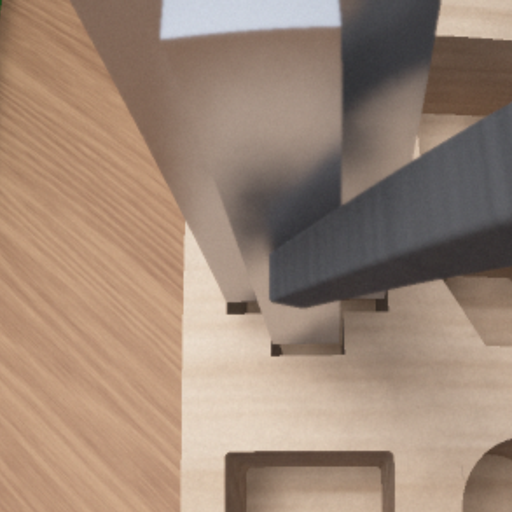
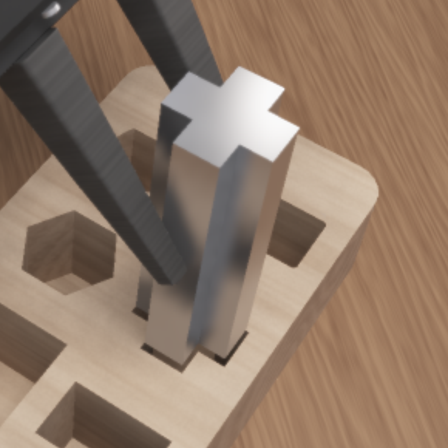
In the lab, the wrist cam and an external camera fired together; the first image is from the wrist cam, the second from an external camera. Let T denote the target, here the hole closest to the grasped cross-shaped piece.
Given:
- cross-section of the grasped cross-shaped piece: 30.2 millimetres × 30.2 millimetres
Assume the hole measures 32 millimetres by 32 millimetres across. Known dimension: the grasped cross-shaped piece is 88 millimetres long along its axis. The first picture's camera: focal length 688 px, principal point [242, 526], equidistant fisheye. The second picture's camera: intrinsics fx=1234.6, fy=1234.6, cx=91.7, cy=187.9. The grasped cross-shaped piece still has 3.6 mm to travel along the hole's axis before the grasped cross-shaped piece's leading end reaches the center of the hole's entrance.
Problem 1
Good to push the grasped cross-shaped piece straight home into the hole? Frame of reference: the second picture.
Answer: Yes. It's lined up and straight, so guide it straight in.
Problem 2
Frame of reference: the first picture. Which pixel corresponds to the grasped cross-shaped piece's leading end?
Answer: [304, 269]
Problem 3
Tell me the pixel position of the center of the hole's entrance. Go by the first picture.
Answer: [306, 278]
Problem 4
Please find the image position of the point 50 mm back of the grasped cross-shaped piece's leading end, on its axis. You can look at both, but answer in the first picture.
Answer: [285, 132]
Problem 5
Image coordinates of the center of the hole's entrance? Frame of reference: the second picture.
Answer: [190, 322]
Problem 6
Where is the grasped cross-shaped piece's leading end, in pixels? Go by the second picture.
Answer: [191, 317]
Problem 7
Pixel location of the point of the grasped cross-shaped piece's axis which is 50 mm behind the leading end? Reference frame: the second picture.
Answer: [210, 213]
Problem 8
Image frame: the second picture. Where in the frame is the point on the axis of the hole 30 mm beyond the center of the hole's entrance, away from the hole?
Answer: [200, 263]
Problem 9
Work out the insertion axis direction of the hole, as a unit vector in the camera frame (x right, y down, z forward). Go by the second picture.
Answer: [-0.04, 0.62, 0.79]
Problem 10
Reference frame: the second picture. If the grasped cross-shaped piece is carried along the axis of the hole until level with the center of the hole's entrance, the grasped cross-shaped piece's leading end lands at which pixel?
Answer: [189, 323]
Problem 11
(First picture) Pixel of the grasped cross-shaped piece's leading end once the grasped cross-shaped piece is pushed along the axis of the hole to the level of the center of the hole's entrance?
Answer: [305, 276]
